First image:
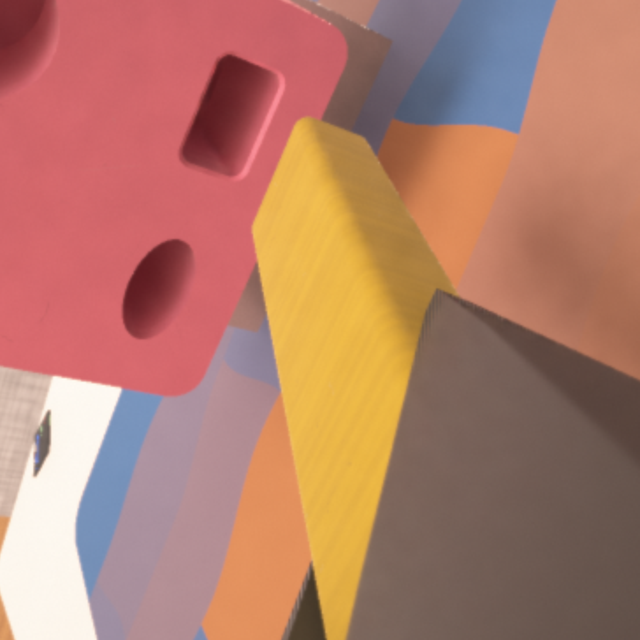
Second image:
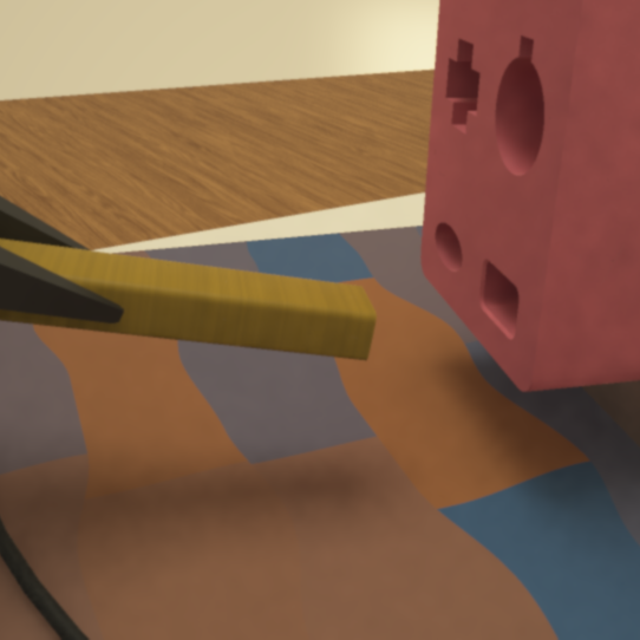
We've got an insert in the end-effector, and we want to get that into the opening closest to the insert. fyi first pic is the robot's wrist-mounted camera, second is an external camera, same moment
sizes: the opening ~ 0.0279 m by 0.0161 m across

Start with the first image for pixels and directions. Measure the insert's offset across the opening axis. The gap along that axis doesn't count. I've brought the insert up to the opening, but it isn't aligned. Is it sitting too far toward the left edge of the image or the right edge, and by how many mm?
The right edge, 4.5 mm
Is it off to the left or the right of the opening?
right
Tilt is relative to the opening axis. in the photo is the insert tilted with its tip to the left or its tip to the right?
right
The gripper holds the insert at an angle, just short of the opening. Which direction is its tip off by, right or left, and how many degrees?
Right, 11 degrees
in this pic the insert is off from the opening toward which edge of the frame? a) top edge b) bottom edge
b
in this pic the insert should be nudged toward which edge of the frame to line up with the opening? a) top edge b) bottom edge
a
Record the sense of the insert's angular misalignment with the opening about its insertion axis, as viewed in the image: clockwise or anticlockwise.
anticlockwise
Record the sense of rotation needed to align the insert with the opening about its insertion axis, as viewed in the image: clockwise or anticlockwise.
clockwise
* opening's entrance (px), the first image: [232, 118]
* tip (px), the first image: [309, 189]
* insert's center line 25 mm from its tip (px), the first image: [329, 243]
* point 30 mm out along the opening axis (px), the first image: [267, 159]
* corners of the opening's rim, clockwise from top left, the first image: [223, 51], [285, 77], [240, 181], [178, 160]
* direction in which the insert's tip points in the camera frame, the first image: [-0.22, -0.45, 0.87]
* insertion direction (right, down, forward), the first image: [-0.40, -0.42, 0.81]
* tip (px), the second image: [363, 322]
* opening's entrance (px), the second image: [498, 298]
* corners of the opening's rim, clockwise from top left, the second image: [484, 259], [518, 292], [512, 339], [479, 303]
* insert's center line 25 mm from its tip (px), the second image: [283, 312]
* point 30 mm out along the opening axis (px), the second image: [409, 304]
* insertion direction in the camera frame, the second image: [0.96, -0.06, 0.28]
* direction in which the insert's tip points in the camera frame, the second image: [0.96, 0.13, 0.26]
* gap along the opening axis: 44.4 mm
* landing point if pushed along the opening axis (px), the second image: [497, 312]
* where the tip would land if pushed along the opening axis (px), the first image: [251, 124]
